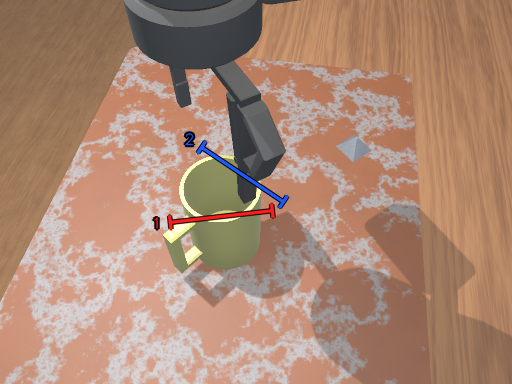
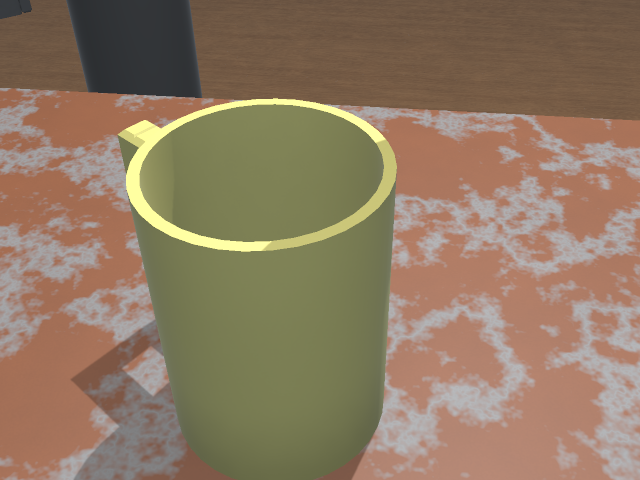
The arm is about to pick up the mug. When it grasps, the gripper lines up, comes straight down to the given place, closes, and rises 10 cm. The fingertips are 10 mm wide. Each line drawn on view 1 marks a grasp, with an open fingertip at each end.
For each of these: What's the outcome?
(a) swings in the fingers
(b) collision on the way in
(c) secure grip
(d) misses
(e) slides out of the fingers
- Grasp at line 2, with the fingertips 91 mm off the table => e
